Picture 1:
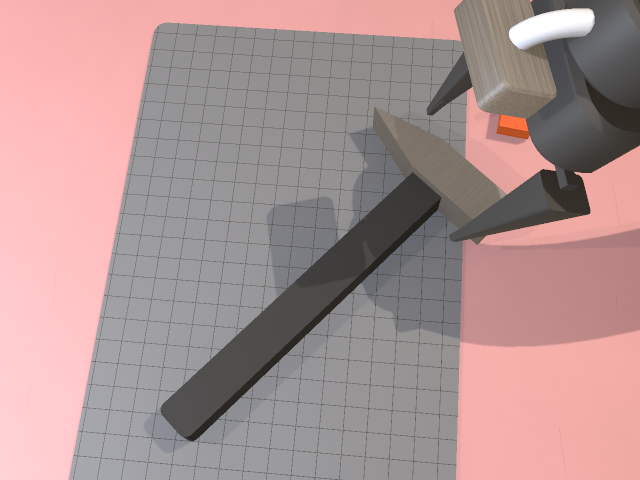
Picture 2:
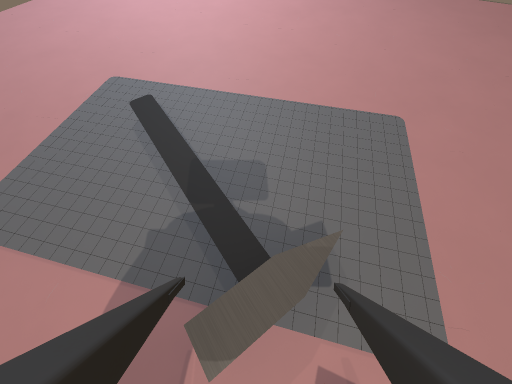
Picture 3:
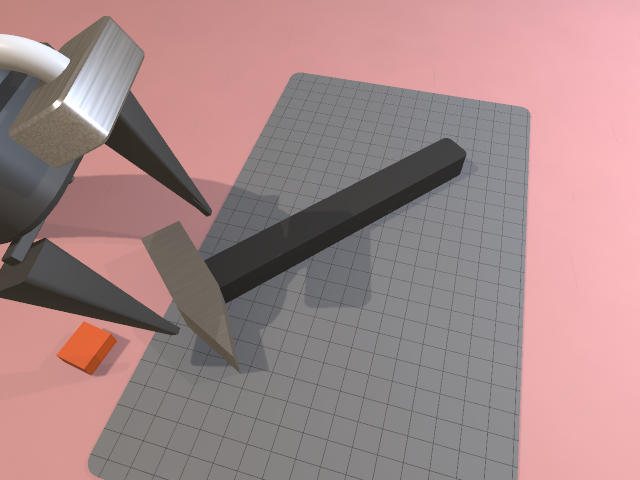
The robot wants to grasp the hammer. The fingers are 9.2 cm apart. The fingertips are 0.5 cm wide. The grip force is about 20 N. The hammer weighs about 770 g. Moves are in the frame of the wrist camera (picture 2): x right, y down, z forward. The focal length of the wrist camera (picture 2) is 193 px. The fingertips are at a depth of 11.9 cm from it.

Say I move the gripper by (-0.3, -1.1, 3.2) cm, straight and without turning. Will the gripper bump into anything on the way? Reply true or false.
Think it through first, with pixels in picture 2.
Path of the gripper's tip: (258, 283) to (253, 250)
Height above the table: 3.4 cm to 1.2 cm
After 1.7 cm, a finger hits the hammer at (322, 263).
Answer: true
